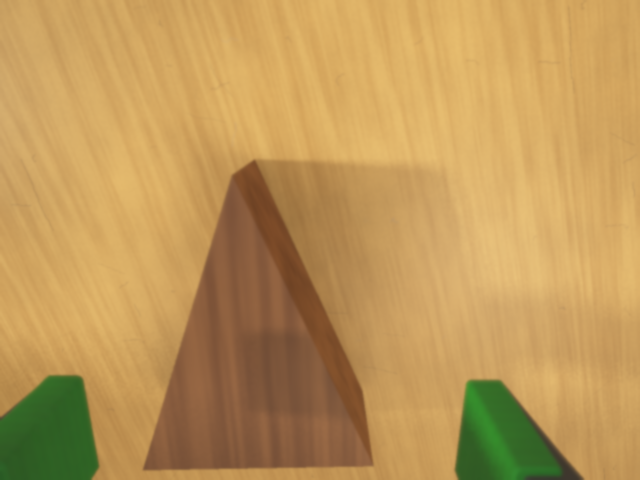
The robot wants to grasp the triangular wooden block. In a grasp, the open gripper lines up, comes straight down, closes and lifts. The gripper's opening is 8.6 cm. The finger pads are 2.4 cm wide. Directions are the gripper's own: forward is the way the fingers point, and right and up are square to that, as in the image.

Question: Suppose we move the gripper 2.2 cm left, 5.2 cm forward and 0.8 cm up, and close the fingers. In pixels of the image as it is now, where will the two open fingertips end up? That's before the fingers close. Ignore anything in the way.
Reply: (104, 296) and (351, 298)

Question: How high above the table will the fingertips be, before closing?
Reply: 1.0 cm

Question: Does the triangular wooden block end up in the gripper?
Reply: Yes.

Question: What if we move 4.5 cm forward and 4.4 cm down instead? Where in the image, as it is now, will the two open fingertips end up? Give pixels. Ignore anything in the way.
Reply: (174, 434) and (408, 436)

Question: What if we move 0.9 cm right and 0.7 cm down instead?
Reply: (136, 446) and (495, 450)

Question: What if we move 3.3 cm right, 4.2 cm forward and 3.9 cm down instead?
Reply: (263, 430) and (502, 432)

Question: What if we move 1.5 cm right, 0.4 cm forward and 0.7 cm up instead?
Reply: (160, 386) and (518, 389)

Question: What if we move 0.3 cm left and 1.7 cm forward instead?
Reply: (116, 378) and (430, 381)

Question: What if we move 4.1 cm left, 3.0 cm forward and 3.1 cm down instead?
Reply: (29, 434) and (292, 437)

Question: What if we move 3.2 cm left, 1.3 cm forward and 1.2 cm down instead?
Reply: (7, 423) and (320, 427)
